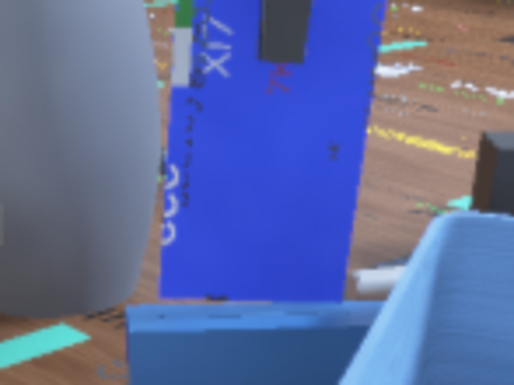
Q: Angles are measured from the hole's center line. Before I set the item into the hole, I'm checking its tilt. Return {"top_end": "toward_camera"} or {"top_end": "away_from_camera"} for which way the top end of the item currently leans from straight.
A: {"top_end": "away_from_camera"}
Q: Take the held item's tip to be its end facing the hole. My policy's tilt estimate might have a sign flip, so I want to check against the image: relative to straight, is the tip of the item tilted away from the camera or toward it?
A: The tip is tilted toward the camera.
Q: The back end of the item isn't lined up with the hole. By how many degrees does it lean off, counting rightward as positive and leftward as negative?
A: +3°
